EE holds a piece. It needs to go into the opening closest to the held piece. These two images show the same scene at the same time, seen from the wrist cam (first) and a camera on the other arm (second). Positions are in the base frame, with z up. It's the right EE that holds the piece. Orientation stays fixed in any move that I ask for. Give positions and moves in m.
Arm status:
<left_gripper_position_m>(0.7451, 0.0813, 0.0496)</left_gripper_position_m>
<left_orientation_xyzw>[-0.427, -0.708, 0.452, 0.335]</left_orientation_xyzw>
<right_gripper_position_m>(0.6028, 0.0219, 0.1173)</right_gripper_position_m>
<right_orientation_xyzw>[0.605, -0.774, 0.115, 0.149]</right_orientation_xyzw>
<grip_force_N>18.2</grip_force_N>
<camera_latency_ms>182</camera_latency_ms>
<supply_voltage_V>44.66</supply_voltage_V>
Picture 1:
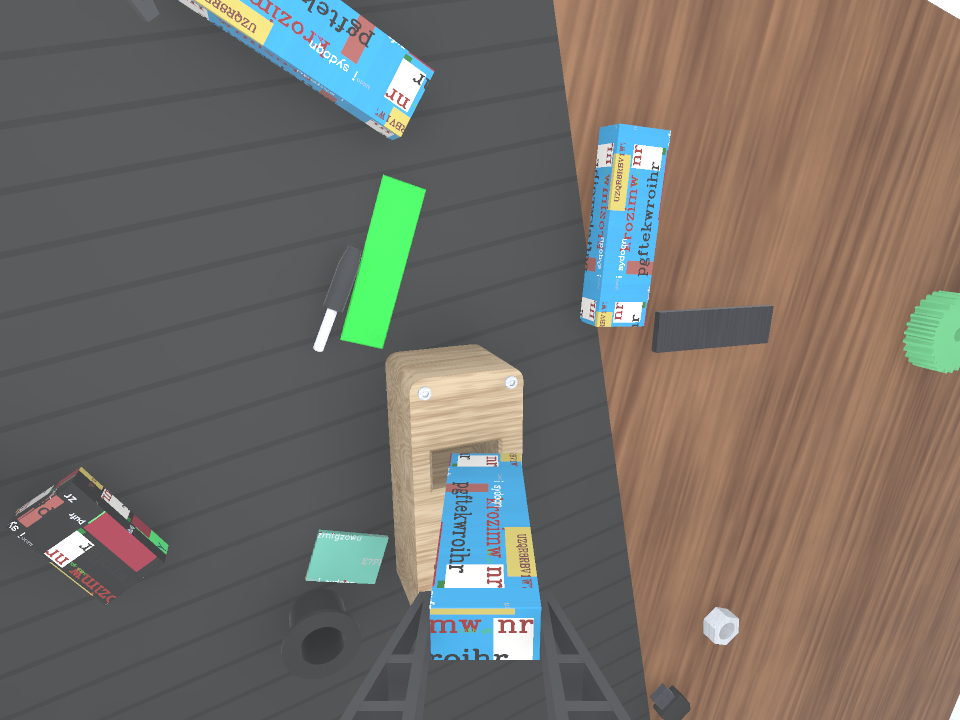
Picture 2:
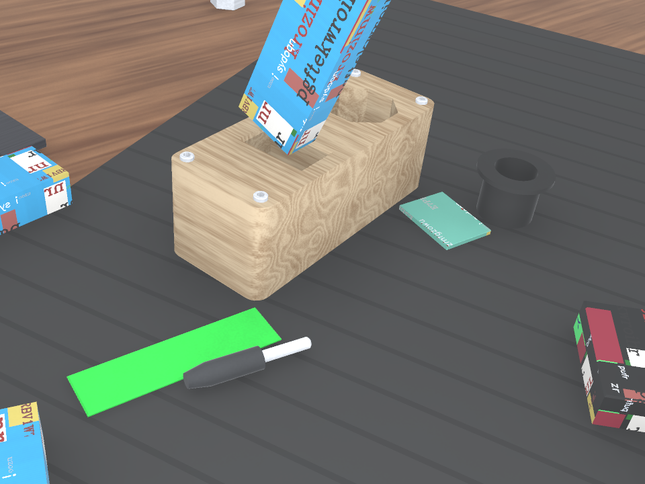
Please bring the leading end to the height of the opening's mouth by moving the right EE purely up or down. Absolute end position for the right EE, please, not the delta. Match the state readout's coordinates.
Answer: (0.6028, 0.0219, 0.1103)
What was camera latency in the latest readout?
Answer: 182 ms
